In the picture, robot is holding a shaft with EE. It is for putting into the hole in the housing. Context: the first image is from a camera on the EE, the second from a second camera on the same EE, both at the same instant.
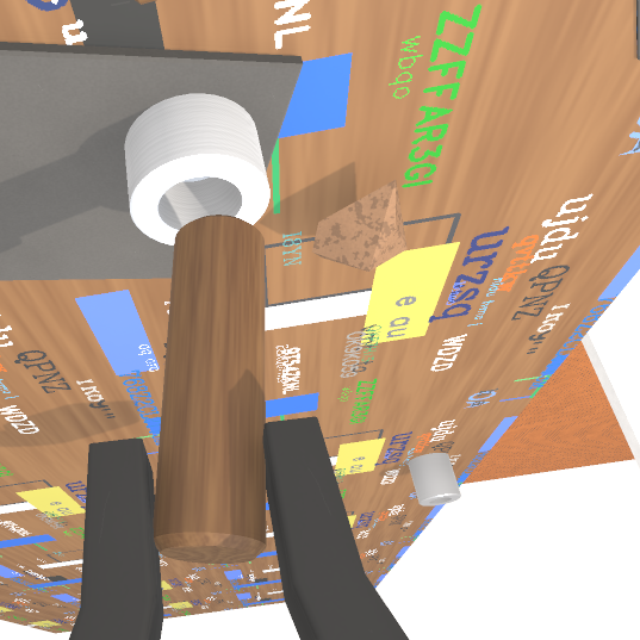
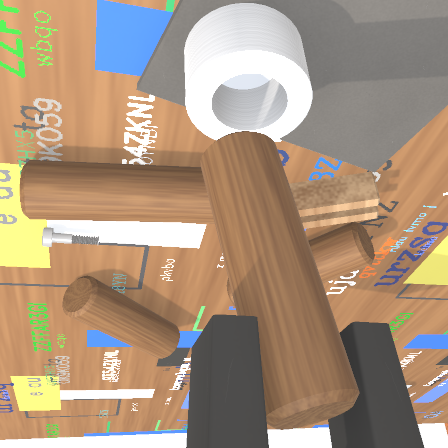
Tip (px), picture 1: [219, 238]
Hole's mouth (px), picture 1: [200, 205]
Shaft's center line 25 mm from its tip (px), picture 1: [216, 337]
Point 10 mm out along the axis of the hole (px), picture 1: [205, 239]
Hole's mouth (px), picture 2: [249, 103]
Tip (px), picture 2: [237, 153]
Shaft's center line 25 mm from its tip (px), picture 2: [261, 235]
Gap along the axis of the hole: 13.7 mm
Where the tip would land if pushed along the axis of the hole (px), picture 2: [233, 114]
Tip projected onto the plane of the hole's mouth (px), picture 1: [211, 190]
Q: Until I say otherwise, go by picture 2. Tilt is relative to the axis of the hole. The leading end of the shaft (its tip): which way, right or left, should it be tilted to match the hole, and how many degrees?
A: Right, 9°
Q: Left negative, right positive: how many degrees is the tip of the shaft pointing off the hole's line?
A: -9°
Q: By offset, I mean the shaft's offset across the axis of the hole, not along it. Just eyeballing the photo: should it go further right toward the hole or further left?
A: It should go further right.
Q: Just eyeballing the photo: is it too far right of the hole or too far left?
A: It's too far left.
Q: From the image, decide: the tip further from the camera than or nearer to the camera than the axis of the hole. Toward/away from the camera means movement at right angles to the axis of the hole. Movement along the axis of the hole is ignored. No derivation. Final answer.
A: Further
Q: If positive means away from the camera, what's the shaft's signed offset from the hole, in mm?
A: +3.5 mm
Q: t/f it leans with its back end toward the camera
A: false
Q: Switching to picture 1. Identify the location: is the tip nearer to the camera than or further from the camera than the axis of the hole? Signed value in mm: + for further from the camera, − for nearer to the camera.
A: -4.7
